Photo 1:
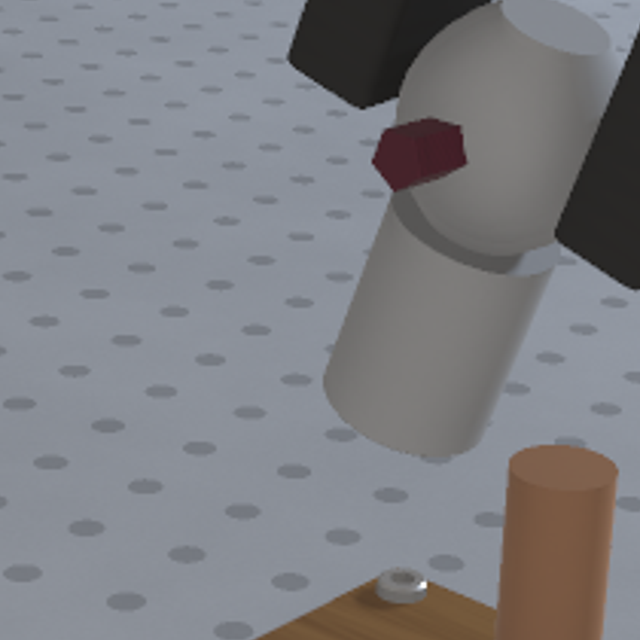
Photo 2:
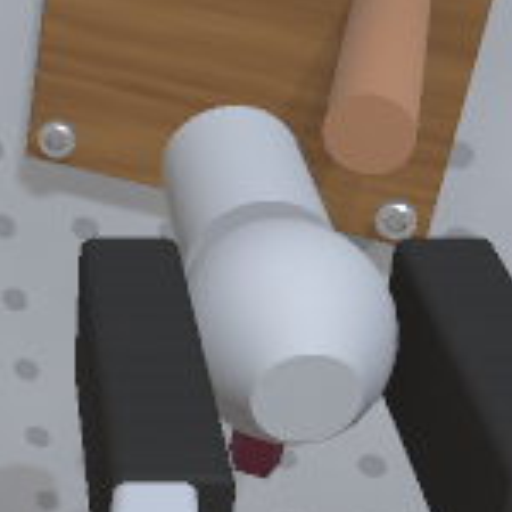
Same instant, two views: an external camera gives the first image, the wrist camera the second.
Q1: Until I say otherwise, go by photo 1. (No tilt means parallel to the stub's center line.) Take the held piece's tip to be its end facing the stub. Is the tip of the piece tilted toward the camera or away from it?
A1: away

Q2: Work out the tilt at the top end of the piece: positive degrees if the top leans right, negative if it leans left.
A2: +16°

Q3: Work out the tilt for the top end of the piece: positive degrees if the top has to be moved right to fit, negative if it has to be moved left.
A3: -16°

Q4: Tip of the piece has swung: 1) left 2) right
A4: 1

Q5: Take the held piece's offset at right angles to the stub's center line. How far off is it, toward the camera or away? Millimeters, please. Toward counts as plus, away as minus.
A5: -4 mm

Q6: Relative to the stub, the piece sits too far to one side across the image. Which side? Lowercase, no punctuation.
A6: left
